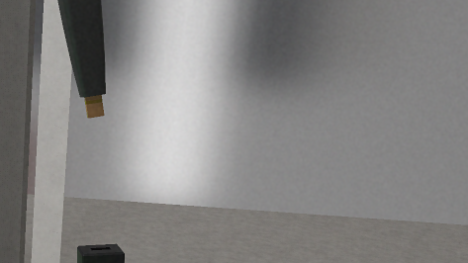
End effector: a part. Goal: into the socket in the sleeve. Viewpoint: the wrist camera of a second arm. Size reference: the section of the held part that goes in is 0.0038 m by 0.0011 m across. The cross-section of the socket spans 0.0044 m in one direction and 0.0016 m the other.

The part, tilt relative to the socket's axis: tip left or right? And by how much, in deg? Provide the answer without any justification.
Right, 9°
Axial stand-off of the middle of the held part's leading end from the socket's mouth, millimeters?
27 mm
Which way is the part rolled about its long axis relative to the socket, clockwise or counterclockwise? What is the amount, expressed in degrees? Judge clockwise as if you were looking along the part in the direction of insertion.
Hard to tell from this view: probably between 13° clockwise and 15° counterclockwise. I'd look again from closer, or from another side.
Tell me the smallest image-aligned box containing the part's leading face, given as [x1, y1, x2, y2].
[87, 115, 104, 118]
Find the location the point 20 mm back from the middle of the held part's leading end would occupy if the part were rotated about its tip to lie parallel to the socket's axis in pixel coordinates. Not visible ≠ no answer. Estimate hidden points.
(97, 25)
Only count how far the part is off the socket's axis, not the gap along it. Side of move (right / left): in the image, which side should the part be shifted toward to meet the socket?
Right
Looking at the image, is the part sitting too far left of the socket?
Yes
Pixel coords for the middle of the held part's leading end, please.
(95, 116)
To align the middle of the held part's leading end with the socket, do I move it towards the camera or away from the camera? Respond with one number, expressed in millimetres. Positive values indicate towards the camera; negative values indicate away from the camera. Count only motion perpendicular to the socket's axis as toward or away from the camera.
15
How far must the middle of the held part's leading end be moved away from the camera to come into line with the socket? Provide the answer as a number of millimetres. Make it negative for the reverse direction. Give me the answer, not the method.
-15
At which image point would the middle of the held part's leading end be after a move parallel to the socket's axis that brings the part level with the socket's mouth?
(94, 230)
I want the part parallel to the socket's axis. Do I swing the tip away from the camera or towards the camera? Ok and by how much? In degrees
Away, 2°
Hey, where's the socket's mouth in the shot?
(100, 248)
